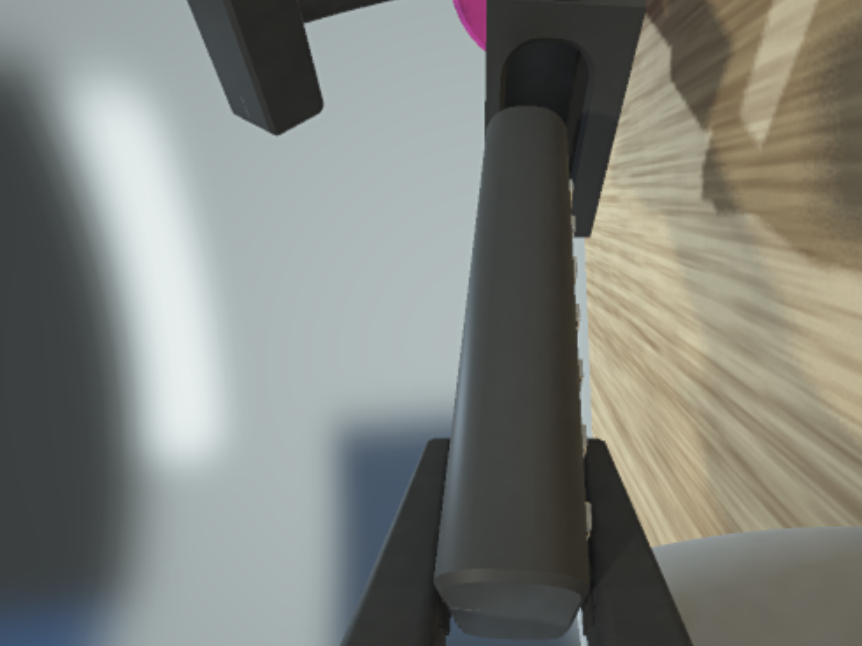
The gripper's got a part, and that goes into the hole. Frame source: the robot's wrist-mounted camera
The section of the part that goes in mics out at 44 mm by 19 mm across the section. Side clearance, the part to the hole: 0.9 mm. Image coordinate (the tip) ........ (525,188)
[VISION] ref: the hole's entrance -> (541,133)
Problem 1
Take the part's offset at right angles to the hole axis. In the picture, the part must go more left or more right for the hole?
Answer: More right
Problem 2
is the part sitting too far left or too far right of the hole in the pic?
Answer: too far left
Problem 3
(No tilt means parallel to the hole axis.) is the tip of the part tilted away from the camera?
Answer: yes
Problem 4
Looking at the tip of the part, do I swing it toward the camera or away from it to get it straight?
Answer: Toward
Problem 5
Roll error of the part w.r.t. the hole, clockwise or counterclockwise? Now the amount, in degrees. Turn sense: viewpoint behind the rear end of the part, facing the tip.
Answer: 4° counterclockwise
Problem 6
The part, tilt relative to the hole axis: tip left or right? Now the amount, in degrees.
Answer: 2° right
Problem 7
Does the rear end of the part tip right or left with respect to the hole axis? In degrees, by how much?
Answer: 2° left
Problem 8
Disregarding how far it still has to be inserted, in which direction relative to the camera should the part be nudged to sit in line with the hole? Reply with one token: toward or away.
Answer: toward
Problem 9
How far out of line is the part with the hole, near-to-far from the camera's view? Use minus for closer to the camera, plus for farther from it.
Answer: +1.9 mm
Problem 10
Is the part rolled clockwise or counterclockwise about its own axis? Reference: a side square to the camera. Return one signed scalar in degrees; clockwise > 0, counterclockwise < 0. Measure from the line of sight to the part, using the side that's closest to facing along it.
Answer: -1
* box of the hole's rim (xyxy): [501, 44, 588, 200]
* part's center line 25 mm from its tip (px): (523,256)
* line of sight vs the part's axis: 36°
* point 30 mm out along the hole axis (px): (545,206)
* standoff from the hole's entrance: 20.6 mm
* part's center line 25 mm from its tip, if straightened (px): (526,259)
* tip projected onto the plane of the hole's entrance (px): (524,140)
